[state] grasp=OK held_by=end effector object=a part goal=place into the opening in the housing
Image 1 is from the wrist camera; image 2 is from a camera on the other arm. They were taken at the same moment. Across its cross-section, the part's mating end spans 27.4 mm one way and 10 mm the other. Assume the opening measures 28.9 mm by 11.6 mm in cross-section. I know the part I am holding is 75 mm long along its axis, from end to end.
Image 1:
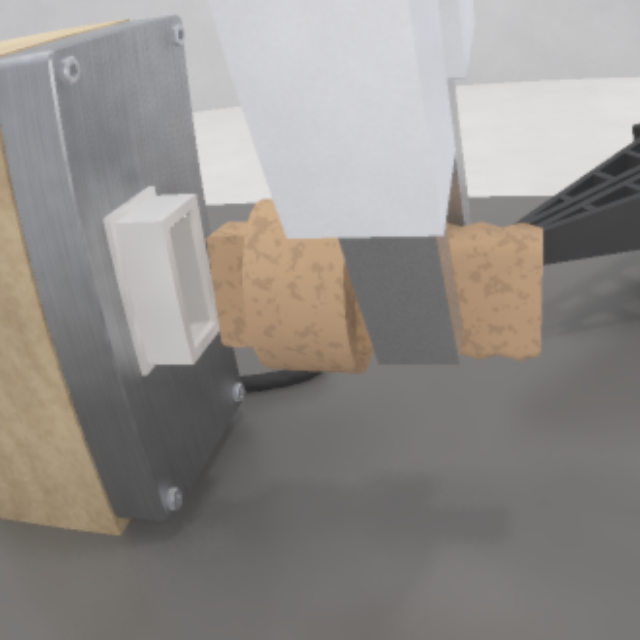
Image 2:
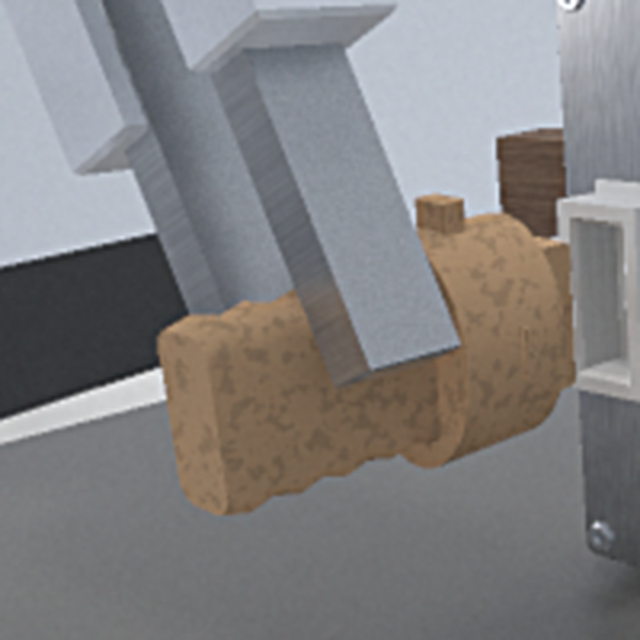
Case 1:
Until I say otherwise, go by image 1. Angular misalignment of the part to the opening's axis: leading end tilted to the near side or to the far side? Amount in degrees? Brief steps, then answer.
If it were straight, the part would be seen about 65° from end-on
It's seen about 66° from end-on
Its rear end leans 66 - 65 = 1° to the far side, so its leading end points to the near side
Final answer: Near side, 1 degree
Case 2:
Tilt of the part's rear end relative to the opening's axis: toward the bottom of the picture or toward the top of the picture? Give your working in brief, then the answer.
Leading end at (221, 284)
50 mm back along its center line: (427, 289)
If it were straight, that would be at (427, 282)
The difference has a component of 7.9 px toward the bottom of the picture
At about 4.51 px/mm, that's 7.9 / 4.51 = 1.8 mm
Its rear end leans asin(1.8 / 50) = 2° that way, so its leading end points toward the top of the picture
Final answer: Down
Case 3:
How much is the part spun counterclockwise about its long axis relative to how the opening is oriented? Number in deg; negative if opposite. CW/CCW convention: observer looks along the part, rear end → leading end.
-3
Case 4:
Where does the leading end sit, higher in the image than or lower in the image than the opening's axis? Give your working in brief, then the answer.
Leading end at (221, 284), opening at (193, 278)
Gap along the axis ≈ 9.1 mm
Pushed straight in, it lands at (188, 284)
Its miss has a component of 5.8 px toward the bottom of the picture
Scale that way ≈ 4.18 px/mm
Offset = 5.8 / 4.18 = 1.4 mm
Final answer: Lower
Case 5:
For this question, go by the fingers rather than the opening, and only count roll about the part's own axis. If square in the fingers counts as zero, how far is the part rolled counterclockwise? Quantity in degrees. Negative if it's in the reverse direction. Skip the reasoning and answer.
-28
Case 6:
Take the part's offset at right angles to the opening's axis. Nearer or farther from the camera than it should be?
nearer
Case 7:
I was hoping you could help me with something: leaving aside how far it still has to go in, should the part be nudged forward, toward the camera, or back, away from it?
back
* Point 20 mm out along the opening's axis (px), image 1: (267, 277)
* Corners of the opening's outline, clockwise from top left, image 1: (171, 231), (192, 214), (213, 321), (195, 342)
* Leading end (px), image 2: (554, 309)
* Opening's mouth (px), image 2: (599, 301)
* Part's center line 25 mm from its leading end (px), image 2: (452, 341)
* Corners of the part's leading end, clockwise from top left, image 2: (532, 236), (569, 244), (576, 380), (539, 370)
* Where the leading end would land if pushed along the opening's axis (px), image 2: (587, 300)
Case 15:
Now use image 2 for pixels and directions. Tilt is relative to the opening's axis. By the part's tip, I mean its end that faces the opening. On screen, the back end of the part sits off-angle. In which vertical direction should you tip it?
Up
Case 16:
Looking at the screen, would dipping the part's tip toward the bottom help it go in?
Yes
